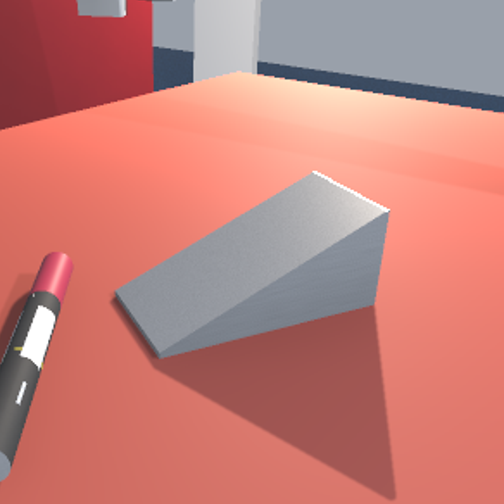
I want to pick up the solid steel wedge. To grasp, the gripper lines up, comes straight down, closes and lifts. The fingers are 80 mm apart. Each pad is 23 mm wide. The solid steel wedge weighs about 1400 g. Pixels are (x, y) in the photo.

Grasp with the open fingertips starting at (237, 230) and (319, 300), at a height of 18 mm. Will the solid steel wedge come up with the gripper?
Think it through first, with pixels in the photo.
Way in: clear.
The fingers overlap it by 21 mm from their tips.
Width at the pads: 58 mm
Once gripped, the pads press on it head-on.
Weight: about 1400 g
Center of mass: (275, 263), 0 mm horizontally from the middle of where it's gripped
The pads can hold that.
Answer: Yes
